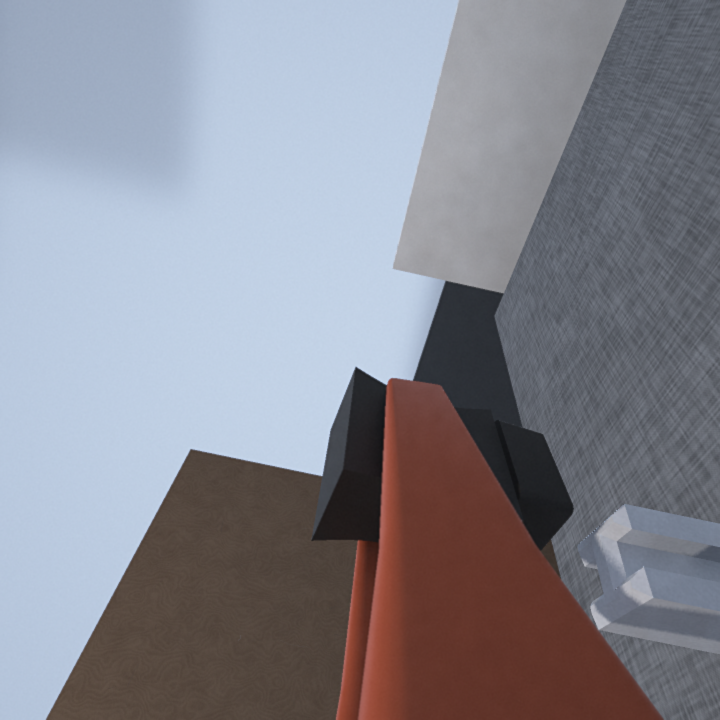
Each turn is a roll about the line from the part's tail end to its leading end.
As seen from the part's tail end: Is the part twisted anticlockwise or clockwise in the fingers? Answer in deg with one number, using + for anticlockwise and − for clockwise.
-6
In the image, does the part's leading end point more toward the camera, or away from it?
away
